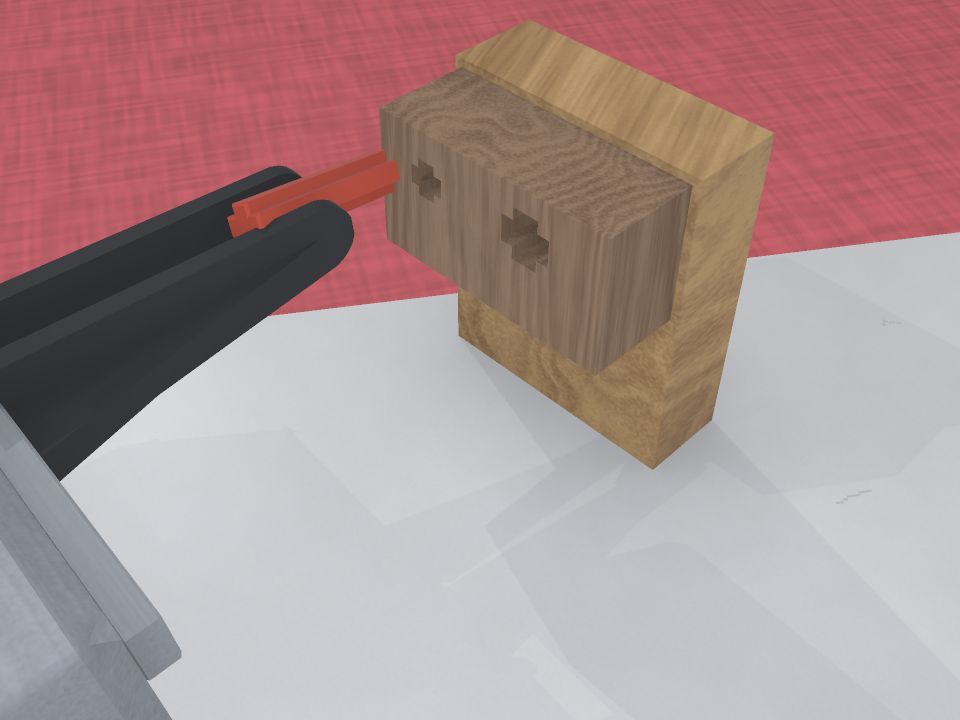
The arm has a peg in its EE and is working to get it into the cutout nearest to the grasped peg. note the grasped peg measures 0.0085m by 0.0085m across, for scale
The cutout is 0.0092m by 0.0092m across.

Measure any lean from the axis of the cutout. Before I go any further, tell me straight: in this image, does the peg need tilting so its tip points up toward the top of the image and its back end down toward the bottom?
Yes
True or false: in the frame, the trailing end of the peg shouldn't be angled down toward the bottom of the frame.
False
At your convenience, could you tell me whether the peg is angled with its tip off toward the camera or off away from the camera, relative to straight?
Away
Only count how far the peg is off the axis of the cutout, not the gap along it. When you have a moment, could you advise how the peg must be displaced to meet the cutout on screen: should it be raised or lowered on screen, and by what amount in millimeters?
Lowered, 5.9 mm
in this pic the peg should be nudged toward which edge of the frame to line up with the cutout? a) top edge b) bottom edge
b
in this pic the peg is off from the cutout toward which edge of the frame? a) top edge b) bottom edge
a
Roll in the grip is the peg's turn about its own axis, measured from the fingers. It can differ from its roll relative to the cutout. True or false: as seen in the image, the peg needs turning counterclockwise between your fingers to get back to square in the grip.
False
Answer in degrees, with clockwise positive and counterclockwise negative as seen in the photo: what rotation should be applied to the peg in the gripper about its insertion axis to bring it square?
+29°
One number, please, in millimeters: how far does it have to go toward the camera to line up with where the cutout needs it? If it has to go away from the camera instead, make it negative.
-6.3 mm
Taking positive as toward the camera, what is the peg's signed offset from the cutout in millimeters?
+6.3 mm
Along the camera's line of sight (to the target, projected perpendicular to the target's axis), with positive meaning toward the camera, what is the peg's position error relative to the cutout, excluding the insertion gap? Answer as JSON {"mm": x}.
{"mm": 6.3}
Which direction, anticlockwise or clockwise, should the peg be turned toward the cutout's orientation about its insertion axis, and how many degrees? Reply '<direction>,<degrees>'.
clockwise,27
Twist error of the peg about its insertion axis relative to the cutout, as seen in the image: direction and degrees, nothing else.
counterclockwise 27°
